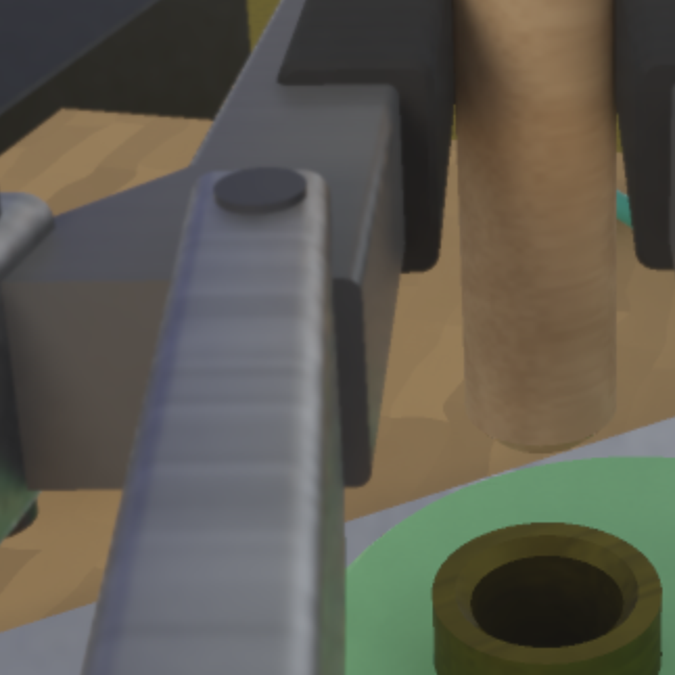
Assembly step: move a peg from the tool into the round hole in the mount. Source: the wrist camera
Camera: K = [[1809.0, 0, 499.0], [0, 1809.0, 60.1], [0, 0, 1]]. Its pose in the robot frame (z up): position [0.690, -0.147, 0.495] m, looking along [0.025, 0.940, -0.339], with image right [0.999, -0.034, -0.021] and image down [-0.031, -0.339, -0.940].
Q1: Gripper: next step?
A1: It's lined up and straight, so guide it straight in.

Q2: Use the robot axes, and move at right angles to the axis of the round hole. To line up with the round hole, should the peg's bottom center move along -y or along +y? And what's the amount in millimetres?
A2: +y, 0.2 mm

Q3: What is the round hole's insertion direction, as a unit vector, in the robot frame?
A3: [0.00, 0.00, -1.00]

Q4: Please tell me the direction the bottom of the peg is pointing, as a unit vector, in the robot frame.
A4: [0.00, 0.00, -1.00]

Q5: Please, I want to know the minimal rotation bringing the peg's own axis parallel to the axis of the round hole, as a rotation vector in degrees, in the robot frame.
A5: [0, 0, 0]
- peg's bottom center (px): [541, 426]
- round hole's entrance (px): [546, 588]
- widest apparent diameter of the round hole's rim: 153 px
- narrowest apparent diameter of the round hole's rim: 94 px
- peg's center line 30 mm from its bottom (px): [535, 82]
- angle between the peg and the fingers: 89.9°
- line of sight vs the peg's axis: 58.6°
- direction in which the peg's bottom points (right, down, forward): [0.02, 0.94, 0.34]
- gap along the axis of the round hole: 15.9 mm
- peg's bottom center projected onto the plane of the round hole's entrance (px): [543, 590]
